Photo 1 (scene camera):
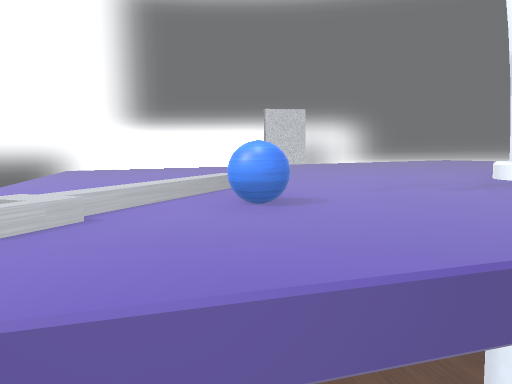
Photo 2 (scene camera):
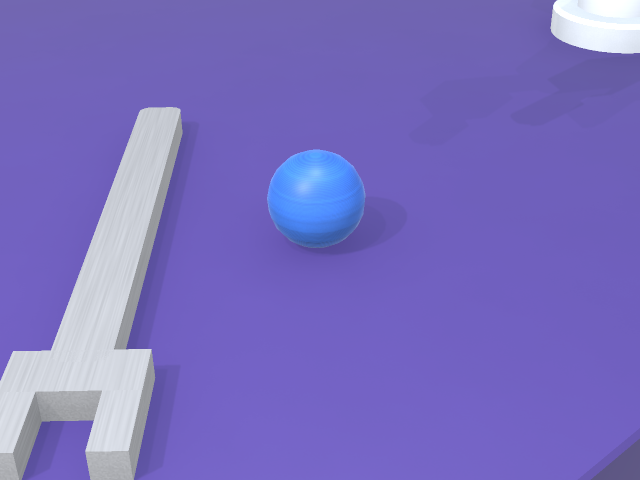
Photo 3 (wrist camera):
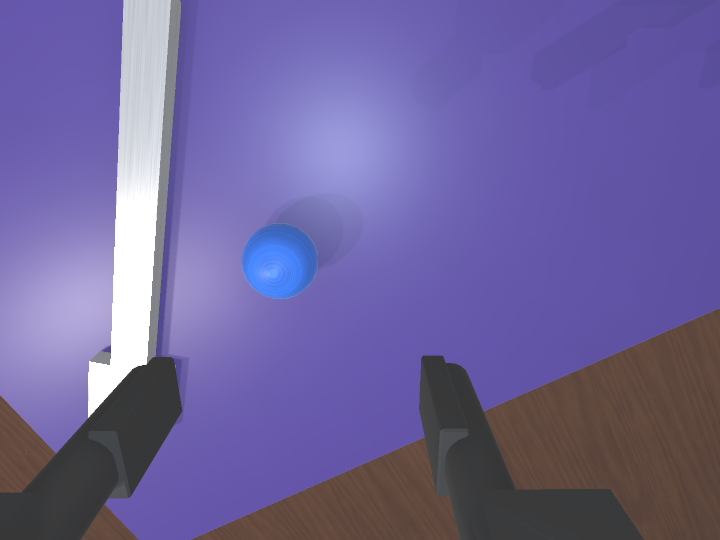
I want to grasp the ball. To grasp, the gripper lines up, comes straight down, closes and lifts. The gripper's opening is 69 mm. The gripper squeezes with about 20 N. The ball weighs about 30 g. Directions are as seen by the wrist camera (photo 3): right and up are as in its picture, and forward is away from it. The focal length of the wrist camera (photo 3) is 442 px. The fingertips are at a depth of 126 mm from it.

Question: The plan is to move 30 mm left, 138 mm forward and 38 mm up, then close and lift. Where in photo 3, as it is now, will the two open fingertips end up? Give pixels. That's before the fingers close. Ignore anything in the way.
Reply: [222, 260] and [338, 260]

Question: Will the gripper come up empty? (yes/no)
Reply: no
